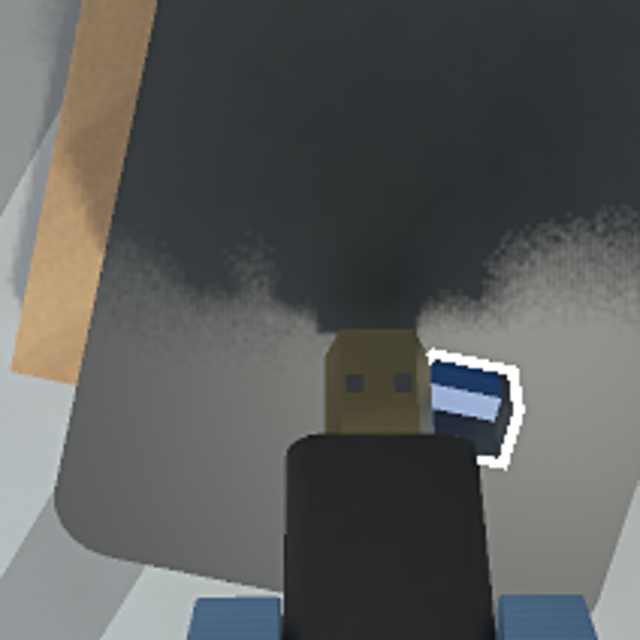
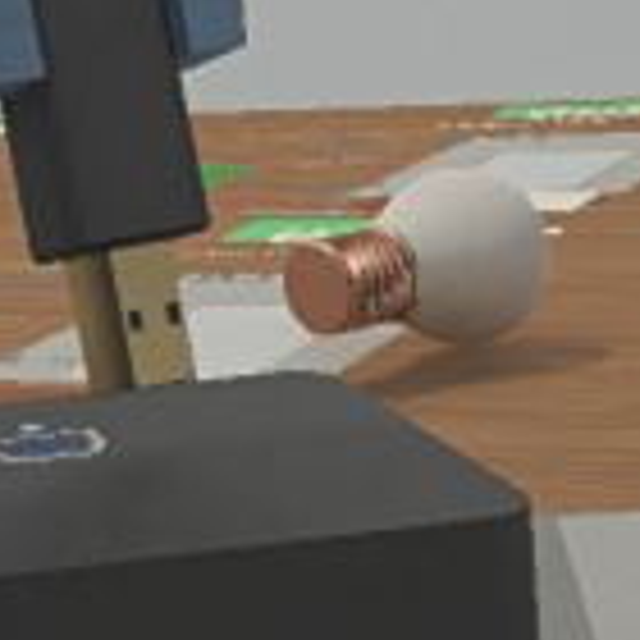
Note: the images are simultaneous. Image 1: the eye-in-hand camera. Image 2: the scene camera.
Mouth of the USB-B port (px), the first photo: (459, 407)
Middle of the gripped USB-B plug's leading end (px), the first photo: (376, 361)
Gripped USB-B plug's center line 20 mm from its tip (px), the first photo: (385, 581)
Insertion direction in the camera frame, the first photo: [0.03, -0.31, 0.95]
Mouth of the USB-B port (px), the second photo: (46, 447)
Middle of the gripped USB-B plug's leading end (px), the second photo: (150, 387)
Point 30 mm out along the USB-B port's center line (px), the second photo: (18, 101)
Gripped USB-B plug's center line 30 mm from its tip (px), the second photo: (79, 42)
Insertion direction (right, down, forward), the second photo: [0.08, 0.99, 0.09]
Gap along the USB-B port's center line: 5.3 mm
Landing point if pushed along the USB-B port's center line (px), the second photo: (155, 450)
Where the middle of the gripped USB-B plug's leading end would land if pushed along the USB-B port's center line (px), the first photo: (376, 324)
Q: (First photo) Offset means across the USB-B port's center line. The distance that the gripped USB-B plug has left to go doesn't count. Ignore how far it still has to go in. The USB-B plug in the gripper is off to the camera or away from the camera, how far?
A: To the camera, 7.9 mm.
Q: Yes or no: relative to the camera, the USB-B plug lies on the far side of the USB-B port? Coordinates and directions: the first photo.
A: No
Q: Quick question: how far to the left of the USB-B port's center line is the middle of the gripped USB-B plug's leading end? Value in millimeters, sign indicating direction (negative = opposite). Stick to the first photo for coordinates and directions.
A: 6.4
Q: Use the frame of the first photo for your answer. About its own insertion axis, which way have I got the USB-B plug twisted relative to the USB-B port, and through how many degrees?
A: Counterclockwise, through 13 degrees.
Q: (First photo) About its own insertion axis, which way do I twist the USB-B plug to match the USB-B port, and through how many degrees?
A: Clockwise, through 13 degrees.
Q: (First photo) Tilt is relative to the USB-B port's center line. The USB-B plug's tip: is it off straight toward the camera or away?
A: Toward, by 13°.
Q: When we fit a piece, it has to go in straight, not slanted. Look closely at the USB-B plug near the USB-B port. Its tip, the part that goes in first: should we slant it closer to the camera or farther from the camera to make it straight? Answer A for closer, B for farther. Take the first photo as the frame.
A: B
